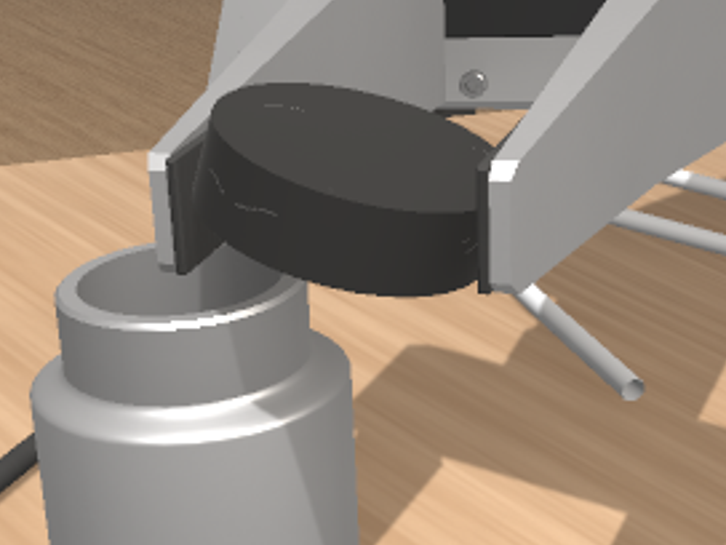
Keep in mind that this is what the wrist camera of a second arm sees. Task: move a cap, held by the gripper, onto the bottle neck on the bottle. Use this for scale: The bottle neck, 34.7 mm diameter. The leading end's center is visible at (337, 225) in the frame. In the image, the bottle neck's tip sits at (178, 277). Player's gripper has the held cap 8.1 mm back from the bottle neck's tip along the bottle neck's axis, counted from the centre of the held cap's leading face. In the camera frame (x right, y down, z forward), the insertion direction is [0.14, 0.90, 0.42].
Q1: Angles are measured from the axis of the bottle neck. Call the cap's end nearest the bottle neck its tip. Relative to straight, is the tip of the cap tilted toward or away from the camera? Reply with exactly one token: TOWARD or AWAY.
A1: AWAY

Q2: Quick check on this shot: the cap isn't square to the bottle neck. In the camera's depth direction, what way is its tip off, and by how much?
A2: Away from the camera, 6.5°
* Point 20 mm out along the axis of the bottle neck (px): (165, 135)

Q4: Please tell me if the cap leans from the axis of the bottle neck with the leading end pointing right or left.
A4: Left

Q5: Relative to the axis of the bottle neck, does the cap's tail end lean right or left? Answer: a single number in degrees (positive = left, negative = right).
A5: -17.3
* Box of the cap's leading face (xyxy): [191, 161, 485, 298]
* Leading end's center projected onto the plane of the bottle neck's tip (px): (340, 284)
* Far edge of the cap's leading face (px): (332, 167)
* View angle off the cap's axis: 67.1°
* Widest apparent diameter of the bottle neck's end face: 243 px
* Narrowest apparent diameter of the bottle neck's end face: 82 px
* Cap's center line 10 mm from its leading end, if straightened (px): (334, 149)

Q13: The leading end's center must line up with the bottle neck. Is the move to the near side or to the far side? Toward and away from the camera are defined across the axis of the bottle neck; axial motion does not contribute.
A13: Far side

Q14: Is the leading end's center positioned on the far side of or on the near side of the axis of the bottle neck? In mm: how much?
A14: 7.8 mm to the near side
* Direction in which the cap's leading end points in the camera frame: [-0.15, 0.83, 0.55]
